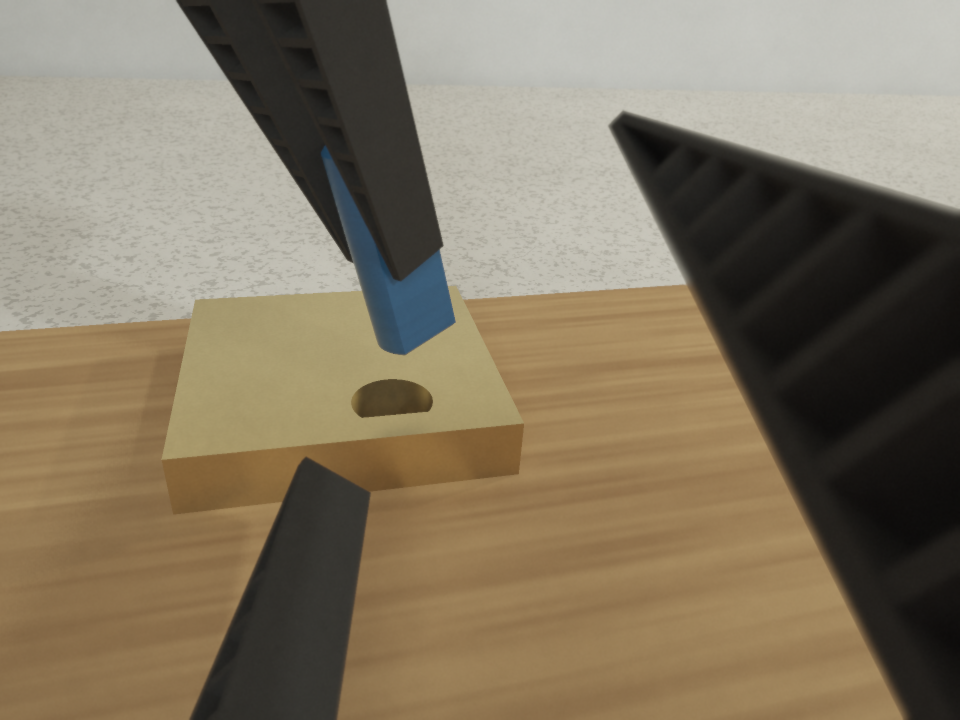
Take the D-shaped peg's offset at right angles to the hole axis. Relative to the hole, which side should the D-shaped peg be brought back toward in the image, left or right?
Left
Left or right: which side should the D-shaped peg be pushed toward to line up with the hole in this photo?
left
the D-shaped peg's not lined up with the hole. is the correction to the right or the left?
to the left
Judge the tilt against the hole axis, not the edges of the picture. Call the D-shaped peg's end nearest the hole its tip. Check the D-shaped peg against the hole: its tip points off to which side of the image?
Right
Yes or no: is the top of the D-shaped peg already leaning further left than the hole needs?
yes
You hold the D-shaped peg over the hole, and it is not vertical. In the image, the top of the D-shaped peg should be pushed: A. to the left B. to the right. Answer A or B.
B
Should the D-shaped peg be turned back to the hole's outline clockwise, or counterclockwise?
clockwise
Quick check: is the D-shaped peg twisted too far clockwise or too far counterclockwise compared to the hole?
counterclockwise
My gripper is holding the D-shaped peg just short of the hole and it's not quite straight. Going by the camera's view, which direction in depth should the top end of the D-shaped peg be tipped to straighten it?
Away from the camera
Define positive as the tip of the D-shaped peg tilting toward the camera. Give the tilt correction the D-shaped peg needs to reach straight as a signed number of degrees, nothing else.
2
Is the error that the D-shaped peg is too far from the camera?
Yes
